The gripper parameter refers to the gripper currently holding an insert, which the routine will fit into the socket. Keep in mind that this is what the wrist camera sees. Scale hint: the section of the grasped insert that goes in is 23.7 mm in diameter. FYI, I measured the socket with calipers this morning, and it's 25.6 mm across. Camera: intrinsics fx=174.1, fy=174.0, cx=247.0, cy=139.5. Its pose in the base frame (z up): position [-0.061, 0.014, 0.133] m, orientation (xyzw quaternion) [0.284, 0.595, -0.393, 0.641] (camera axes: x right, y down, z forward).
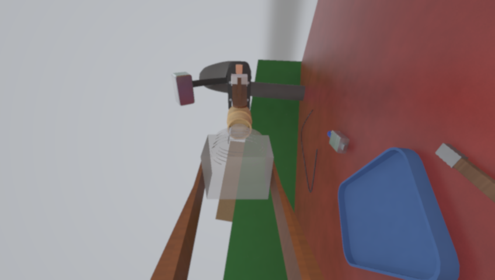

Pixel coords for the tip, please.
[239, 132]

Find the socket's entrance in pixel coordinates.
[239, 129]

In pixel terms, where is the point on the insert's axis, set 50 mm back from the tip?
[238, 159]

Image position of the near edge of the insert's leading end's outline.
[239, 123]

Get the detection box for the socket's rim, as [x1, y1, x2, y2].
[229, 120, 249, 138]

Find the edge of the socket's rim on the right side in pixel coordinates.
[249, 129]

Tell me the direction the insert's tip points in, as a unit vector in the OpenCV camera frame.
[-0.02, -0.54, 0.84]

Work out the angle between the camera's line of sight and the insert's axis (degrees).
30 deg

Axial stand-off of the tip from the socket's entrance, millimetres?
Unclear from this far: about 0 to 14 mm. A closer look would settle it.

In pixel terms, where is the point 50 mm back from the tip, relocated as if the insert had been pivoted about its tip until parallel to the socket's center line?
[239, 159]

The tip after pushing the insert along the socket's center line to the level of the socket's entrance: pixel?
[239, 128]

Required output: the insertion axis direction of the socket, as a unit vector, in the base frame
[0.00, -0.98, 0.21]

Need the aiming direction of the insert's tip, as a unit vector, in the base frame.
[0.00, -0.98, 0.19]

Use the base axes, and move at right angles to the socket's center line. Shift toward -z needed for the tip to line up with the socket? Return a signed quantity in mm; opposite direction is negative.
0

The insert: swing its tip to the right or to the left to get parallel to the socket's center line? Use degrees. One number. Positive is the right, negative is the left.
-2

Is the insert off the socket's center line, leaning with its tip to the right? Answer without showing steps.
Yes

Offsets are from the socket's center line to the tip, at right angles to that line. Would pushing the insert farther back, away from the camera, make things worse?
No

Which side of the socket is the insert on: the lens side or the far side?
the lens side
